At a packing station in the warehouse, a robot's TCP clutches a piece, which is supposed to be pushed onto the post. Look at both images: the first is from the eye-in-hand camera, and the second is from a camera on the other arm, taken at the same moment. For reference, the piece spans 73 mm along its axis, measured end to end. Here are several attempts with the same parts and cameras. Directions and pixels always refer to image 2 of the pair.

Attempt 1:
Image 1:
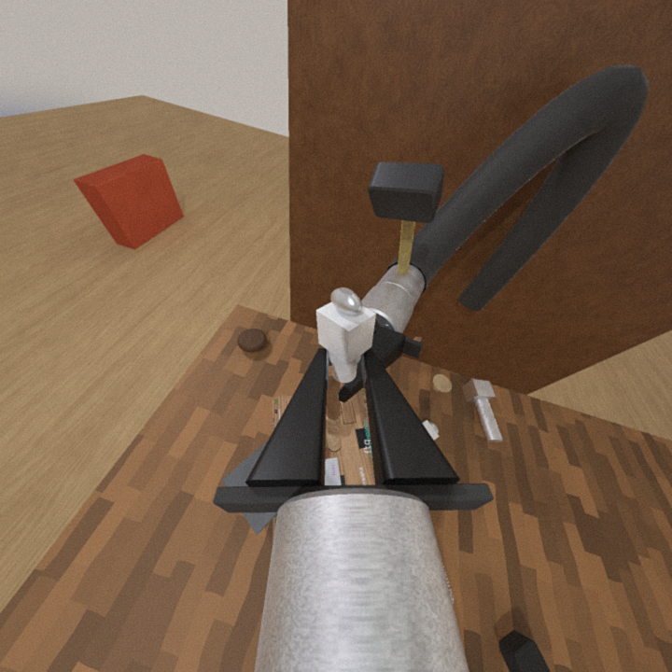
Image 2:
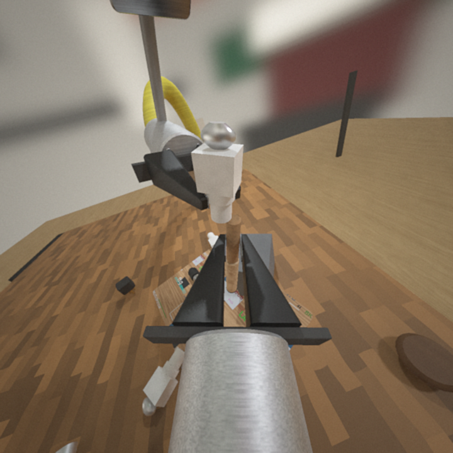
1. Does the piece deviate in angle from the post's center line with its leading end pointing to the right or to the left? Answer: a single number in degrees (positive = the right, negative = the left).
0
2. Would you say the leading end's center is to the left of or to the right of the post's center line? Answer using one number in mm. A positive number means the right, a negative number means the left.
-11
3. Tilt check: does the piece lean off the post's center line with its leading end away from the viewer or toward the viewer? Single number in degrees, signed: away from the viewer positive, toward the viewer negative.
1
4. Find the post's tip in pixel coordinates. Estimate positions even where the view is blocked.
[233, 218]
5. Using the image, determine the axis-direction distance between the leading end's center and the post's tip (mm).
3 mm

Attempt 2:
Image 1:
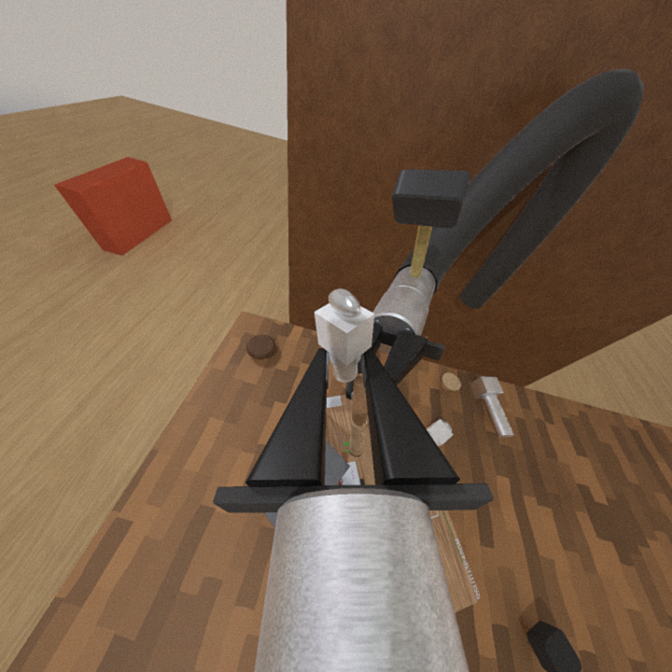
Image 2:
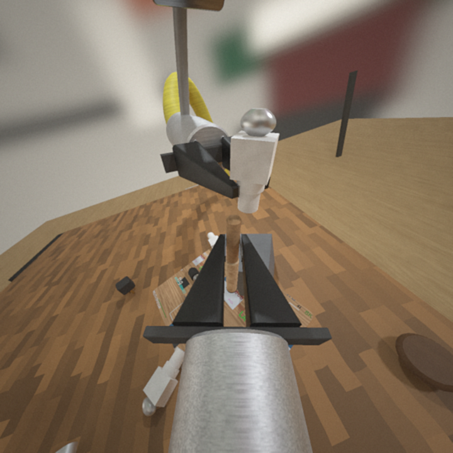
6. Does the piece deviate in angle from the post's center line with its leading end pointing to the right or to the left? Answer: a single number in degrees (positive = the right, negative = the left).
-1
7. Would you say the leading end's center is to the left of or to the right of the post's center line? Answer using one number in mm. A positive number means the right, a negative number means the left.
12
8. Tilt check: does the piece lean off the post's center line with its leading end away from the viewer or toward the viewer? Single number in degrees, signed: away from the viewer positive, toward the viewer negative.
-1
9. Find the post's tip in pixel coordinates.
[233, 218]
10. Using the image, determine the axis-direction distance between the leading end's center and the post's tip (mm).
8 mm

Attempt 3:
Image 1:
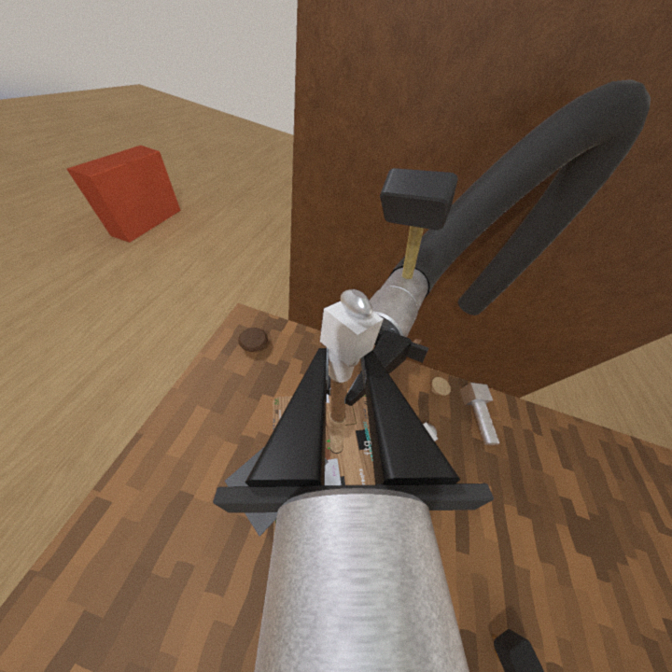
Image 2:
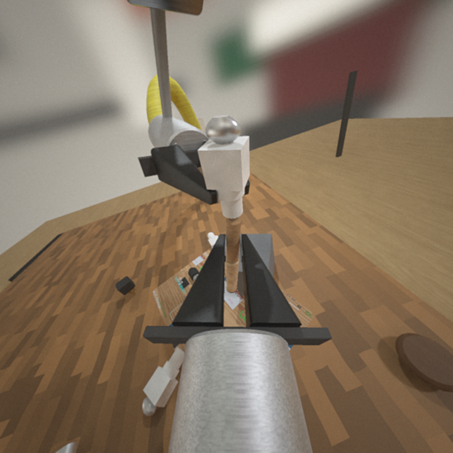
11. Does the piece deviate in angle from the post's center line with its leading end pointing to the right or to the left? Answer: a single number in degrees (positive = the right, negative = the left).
6
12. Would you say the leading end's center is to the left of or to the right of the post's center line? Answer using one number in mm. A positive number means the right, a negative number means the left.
-1
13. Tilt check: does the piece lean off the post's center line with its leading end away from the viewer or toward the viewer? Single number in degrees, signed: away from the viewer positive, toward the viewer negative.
3
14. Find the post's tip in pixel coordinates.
[233, 218]
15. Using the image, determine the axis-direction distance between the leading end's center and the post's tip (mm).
6 mm

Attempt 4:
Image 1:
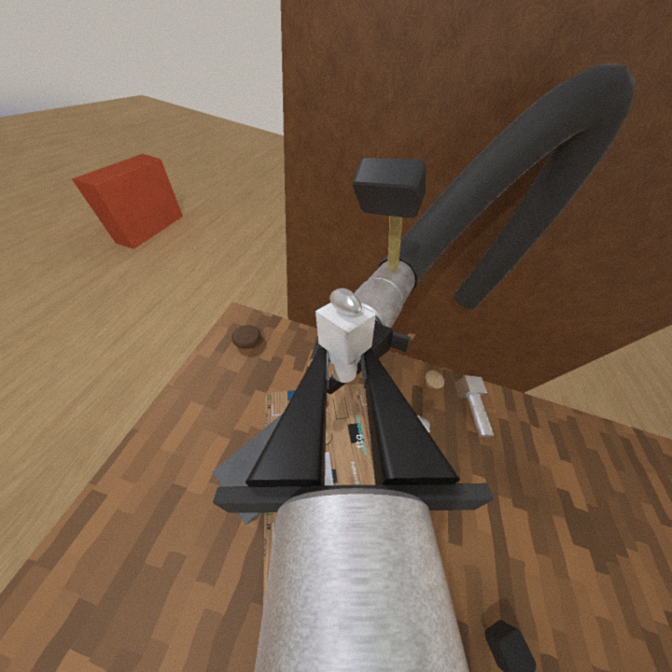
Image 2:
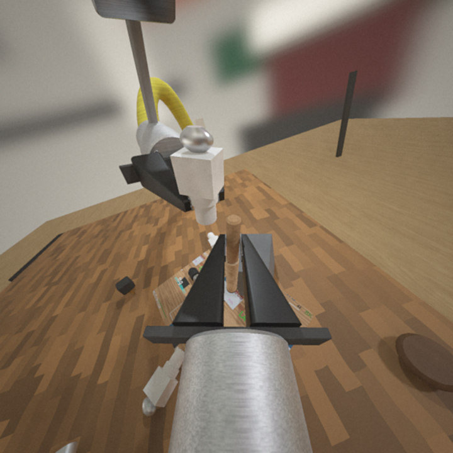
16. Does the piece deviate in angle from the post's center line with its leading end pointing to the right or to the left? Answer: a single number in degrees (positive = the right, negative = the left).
0
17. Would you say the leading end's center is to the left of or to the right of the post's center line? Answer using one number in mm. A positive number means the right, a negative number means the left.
-26
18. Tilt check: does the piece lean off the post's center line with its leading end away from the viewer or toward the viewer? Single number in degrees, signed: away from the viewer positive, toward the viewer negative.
0
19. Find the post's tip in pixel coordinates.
[233, 218]
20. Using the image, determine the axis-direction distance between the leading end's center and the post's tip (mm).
1 mm

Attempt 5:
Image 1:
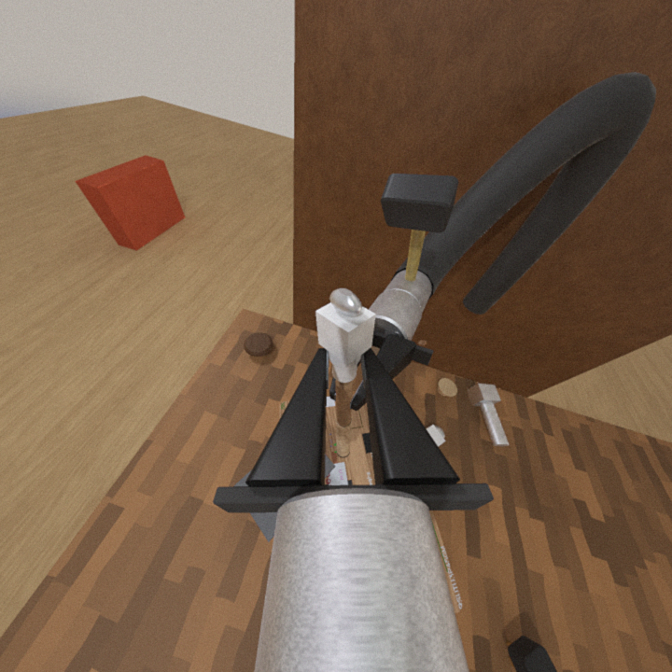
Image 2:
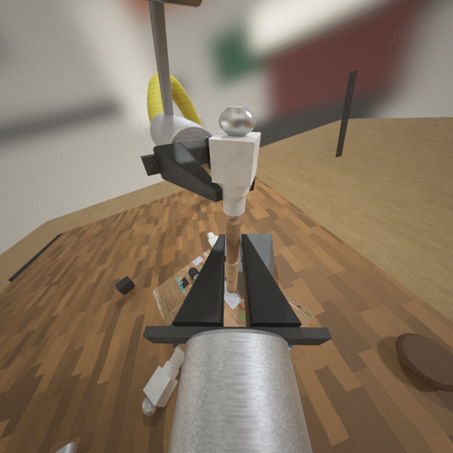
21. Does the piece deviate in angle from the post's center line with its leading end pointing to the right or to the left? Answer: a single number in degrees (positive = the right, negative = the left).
0
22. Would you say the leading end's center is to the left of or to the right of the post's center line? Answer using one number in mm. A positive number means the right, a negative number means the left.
0
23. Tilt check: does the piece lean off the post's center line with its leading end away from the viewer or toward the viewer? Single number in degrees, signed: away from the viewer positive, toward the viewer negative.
0
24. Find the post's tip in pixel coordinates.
[233, 218]
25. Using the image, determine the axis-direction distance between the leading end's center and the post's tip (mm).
10 mm
